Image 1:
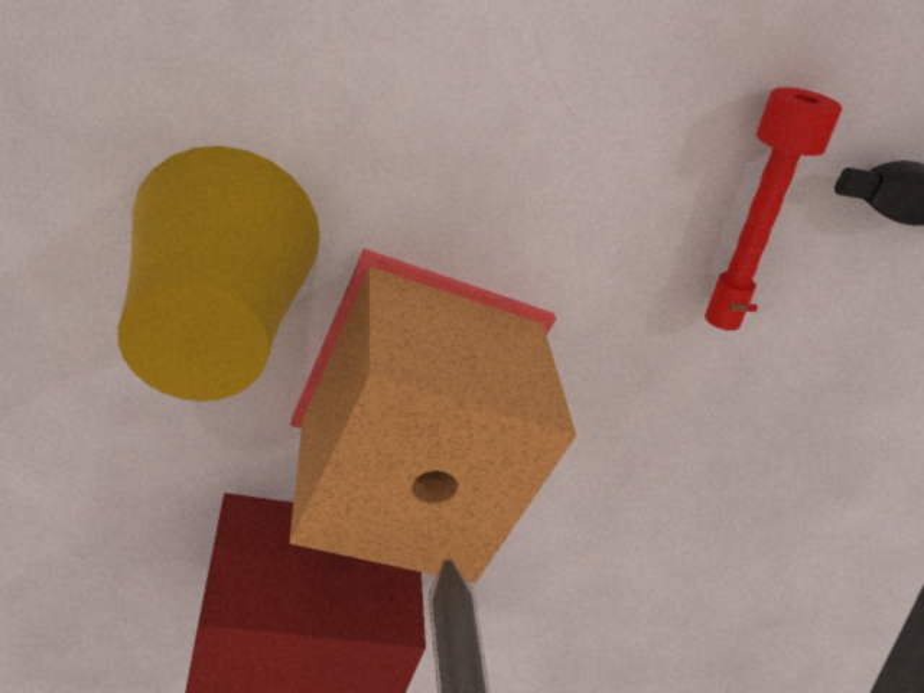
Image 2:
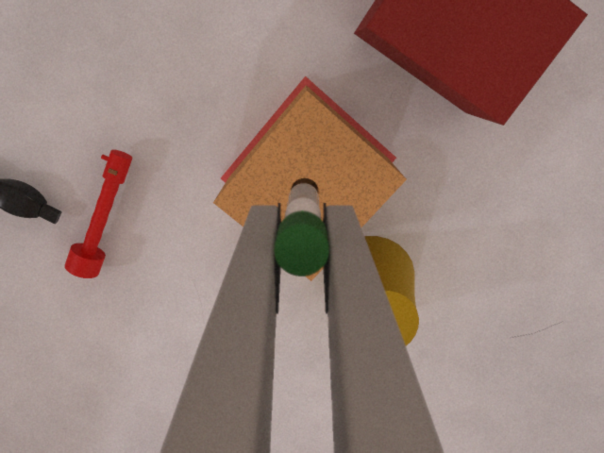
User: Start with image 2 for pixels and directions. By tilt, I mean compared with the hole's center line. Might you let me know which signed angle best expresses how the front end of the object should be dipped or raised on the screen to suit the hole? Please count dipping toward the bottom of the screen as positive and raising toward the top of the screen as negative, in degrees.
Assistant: -3°

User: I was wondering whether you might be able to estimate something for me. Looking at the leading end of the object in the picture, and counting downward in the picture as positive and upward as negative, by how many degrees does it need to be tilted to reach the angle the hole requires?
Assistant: -3°

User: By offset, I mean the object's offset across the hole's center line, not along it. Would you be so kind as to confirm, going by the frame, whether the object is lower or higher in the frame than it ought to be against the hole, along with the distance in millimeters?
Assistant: Higher, 4.0 mm

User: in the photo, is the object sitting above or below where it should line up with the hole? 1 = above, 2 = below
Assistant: 1
